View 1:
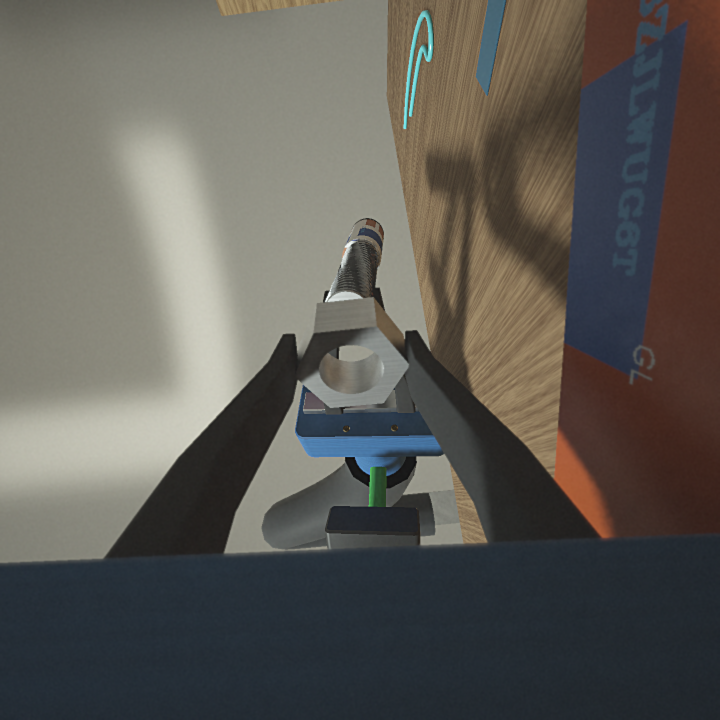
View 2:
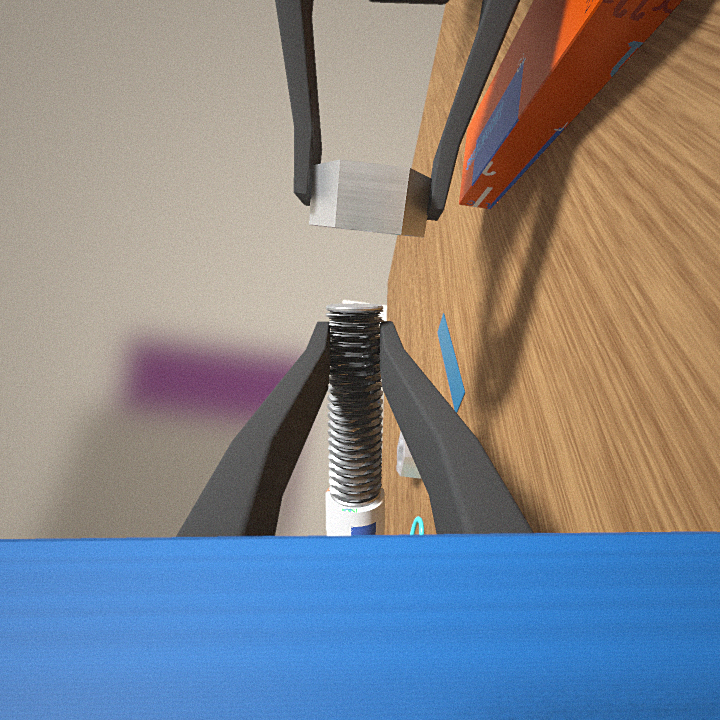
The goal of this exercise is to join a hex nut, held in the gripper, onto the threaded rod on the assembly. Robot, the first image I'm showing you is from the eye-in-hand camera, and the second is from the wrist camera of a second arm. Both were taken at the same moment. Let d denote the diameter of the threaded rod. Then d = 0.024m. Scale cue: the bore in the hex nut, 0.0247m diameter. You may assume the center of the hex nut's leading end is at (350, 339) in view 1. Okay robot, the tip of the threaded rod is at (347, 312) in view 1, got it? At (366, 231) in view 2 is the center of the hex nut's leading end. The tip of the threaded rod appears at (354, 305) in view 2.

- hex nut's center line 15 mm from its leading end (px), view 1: (351, 361)
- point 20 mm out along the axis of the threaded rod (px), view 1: (342, 332)
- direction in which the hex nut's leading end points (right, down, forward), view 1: [-0.03, -0.64, 0.77]
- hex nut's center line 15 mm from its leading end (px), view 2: (371, 188)
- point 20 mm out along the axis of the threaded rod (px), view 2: (354, 252)
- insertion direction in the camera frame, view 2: [0.00, 0.98, 0.22]
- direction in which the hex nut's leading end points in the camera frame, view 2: [-0.10, 0.94, 0.33]
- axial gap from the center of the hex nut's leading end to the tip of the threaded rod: 28 mm
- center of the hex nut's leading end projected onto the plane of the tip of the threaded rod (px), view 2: (366, 304)
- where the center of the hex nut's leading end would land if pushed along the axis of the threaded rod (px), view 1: (357, 310)

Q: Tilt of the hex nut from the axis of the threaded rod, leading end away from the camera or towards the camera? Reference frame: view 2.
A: away

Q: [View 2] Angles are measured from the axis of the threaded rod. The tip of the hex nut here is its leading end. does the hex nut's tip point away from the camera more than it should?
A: yes

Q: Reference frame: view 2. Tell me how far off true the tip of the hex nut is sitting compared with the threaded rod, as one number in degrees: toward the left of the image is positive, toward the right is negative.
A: 6°

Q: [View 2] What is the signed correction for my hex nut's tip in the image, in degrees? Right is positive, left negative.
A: 6°

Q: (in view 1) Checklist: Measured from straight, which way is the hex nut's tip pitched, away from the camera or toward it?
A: The tip is pitched 5° toward the camera.

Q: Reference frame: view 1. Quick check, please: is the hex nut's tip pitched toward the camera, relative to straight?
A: Yes
